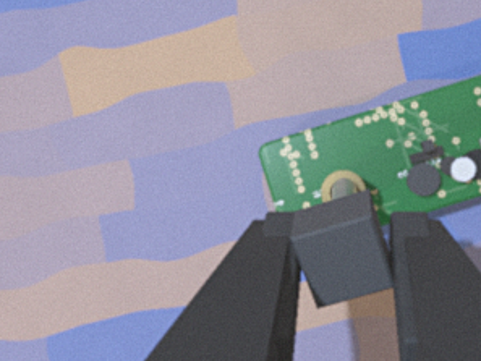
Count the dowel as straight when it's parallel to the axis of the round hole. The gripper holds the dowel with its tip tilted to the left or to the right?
The tip is tilted to the left.
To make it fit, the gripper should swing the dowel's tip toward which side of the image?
Right
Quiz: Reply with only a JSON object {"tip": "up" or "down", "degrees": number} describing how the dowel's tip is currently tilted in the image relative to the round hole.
{"tip": "up", "degrees": 18}
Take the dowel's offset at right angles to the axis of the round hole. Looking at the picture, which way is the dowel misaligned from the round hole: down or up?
Up
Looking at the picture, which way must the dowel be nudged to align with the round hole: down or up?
Down
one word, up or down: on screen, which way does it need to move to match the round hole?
down
